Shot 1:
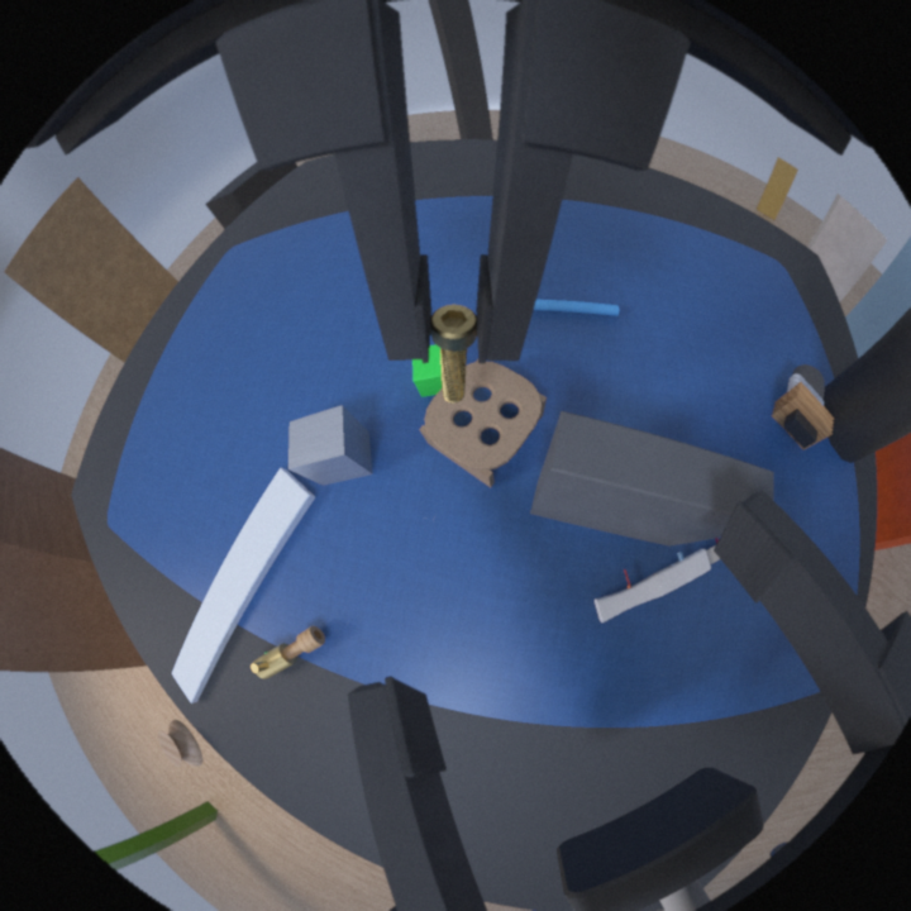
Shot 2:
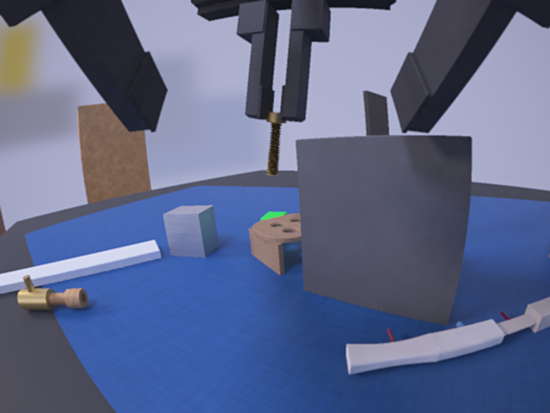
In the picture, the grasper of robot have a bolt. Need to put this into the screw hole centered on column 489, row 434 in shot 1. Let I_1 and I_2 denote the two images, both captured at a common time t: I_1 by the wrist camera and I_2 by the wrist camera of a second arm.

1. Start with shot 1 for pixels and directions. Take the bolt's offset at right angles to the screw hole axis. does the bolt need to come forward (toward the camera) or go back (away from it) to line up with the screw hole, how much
forward, 4 mm
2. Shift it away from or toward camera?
Toward
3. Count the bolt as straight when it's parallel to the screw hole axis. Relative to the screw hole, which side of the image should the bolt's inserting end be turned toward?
Right
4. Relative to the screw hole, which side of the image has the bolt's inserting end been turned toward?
Left
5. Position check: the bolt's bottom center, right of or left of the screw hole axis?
left
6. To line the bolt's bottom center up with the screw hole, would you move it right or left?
right
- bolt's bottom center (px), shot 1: [453, 394]
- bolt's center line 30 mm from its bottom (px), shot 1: [453, 340]
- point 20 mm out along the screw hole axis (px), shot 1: [486, 415]
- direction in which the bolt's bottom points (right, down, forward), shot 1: [0.01, 0.32, 0.95]
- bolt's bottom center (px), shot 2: [272, 174]
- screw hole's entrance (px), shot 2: [290, 229]
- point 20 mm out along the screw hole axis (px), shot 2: [288, 199]
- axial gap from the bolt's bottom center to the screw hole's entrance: 35 mm
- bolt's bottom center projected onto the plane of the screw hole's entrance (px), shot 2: [276, 228]
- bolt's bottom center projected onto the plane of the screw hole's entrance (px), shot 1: [466, 431]
